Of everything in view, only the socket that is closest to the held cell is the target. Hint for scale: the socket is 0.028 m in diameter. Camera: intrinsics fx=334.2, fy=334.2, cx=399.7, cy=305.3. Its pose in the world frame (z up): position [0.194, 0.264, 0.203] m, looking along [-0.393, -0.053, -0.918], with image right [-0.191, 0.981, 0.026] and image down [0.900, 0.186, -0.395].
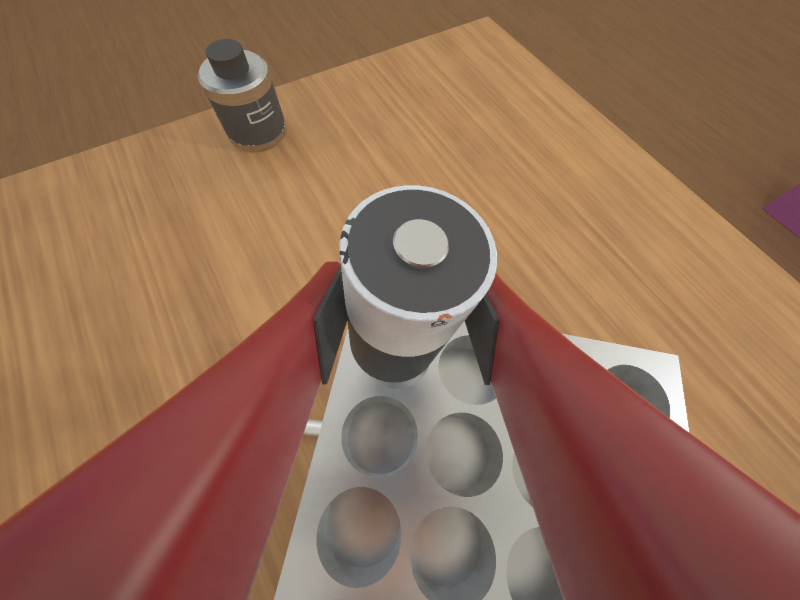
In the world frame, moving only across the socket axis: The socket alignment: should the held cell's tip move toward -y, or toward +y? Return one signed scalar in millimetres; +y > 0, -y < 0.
0
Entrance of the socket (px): [396, 353]
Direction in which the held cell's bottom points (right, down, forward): [-0.10, 0.39, 0.91]

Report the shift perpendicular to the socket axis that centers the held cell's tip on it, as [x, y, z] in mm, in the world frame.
[-5.5, 0.3, 0.0]

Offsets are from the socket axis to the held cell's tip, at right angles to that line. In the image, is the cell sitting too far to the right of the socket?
No

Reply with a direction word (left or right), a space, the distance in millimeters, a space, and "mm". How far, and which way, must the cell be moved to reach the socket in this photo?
right 1 mm
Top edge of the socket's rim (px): [396, 320]
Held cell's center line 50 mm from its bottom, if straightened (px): [396, 245]

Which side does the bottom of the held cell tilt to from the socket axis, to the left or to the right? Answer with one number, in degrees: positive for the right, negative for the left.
-5

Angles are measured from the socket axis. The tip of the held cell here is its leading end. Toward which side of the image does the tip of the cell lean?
Left
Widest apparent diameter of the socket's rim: 69 px
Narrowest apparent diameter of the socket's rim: 67 px

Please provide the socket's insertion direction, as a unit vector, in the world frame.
[0.00, 0.00, -1.00]
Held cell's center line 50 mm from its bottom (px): [420, 245]
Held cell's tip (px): [393, 339]
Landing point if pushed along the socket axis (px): [392, 366]

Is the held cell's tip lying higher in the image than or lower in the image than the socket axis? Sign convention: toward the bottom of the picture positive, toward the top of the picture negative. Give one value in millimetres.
5

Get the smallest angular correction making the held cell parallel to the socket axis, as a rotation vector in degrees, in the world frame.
[4, 1, 0]
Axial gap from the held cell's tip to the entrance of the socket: 36 mm
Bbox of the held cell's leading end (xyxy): [350, 299, 436, 382]
